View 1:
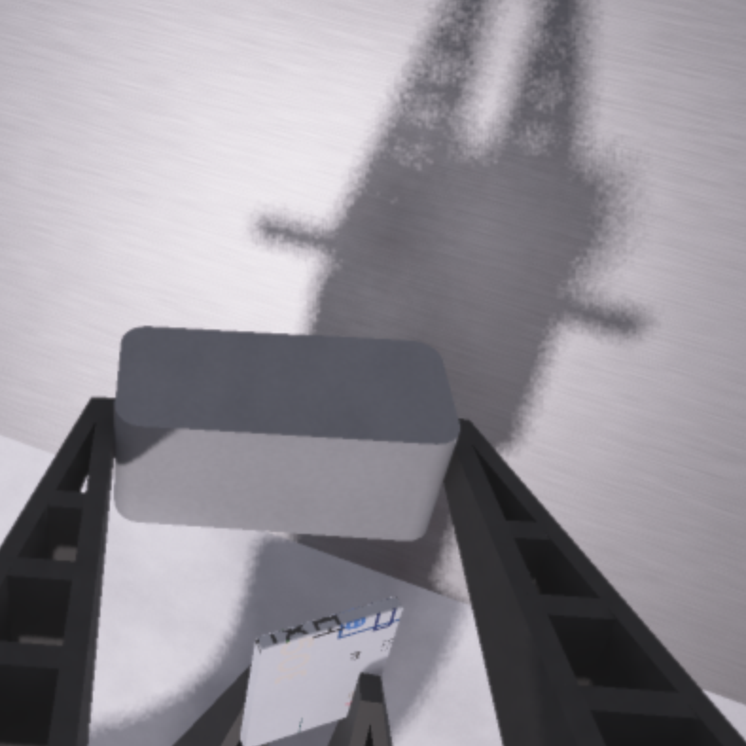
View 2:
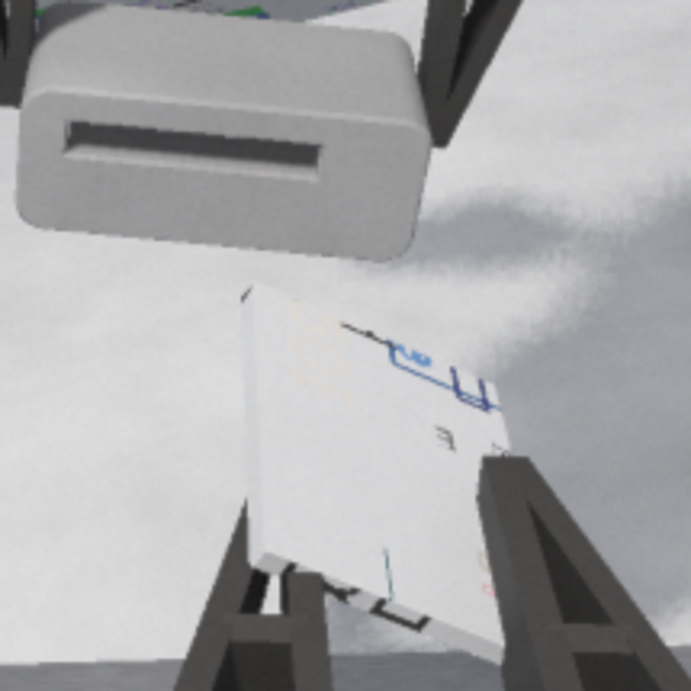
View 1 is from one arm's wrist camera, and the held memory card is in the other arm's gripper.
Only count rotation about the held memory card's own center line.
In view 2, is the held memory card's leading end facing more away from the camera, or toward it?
Away
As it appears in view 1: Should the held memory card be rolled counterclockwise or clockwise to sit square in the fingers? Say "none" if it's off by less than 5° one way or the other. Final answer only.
Clockwise
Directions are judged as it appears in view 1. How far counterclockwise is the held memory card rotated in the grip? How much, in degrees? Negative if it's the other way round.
27
